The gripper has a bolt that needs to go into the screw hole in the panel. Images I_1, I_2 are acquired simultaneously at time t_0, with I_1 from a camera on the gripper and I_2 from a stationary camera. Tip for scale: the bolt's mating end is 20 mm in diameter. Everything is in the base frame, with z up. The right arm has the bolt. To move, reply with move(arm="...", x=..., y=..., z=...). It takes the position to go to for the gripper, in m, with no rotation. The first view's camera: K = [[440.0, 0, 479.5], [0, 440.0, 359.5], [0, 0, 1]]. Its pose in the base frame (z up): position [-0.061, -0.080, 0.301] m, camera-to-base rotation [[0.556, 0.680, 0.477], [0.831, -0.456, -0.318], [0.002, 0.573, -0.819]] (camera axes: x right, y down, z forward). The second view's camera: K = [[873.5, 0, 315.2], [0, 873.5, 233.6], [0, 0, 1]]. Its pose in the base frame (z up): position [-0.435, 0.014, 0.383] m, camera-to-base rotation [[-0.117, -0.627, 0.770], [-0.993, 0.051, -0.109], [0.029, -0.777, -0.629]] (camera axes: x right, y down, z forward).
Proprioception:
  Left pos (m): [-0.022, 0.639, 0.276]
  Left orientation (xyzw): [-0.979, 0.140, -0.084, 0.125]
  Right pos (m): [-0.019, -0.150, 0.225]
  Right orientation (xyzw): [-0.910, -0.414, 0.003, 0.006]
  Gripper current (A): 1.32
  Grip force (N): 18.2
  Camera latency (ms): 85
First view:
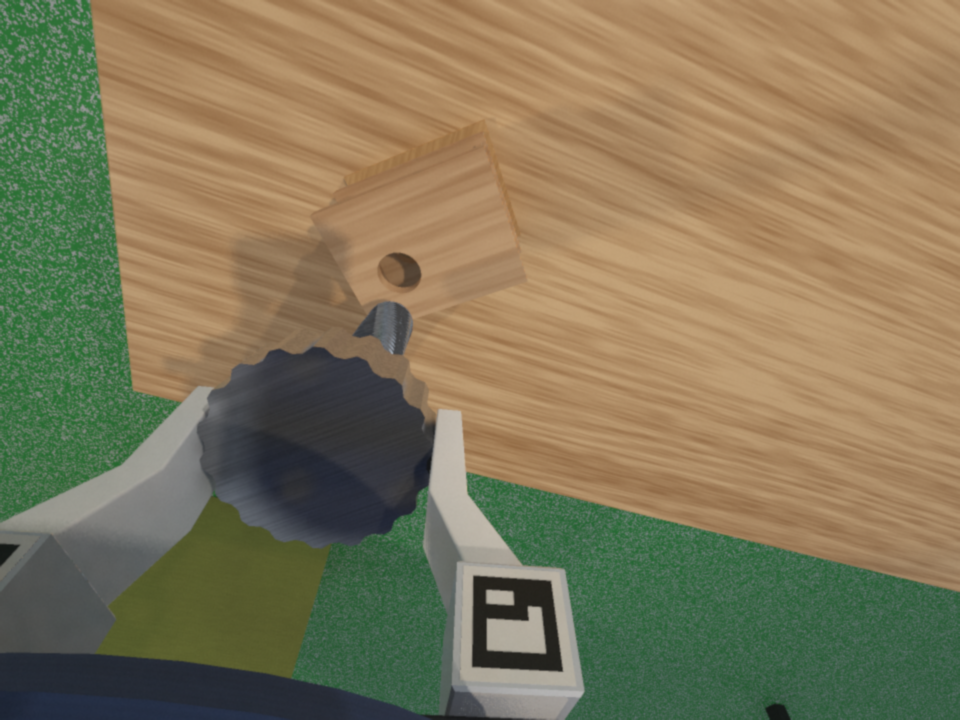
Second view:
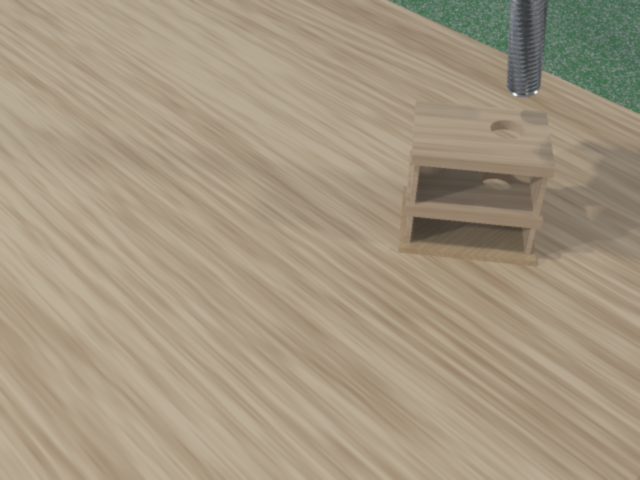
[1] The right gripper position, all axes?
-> [-0.019, -0.150, 0.225]
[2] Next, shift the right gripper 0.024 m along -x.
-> move(arm="right", x=-0.043, y=-0.150, z=0.225)
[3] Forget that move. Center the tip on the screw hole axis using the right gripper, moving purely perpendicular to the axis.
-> move(arm="right", x=-0.029, y=-0.141, z=0.225)
